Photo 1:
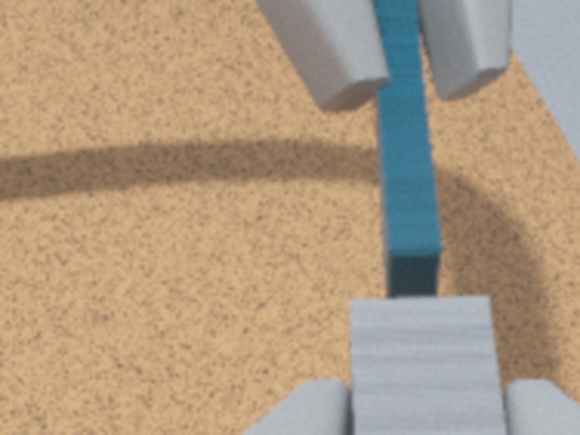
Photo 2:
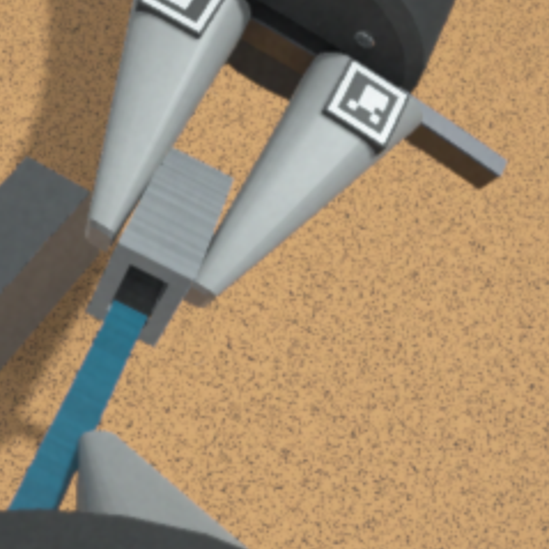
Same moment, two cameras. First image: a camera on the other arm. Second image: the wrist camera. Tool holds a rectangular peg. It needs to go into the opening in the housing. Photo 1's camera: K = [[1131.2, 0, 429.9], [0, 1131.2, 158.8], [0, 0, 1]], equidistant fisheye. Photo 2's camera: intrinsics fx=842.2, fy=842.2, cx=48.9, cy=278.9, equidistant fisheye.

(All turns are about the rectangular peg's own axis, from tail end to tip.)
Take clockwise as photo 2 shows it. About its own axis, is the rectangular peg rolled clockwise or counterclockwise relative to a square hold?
clockwise

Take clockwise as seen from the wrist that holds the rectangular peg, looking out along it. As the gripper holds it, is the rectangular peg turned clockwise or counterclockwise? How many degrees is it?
clockwise, 14.9°

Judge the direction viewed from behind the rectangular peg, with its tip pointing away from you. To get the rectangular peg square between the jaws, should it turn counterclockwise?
yes

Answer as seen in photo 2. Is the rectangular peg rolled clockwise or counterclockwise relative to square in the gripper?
clockwise
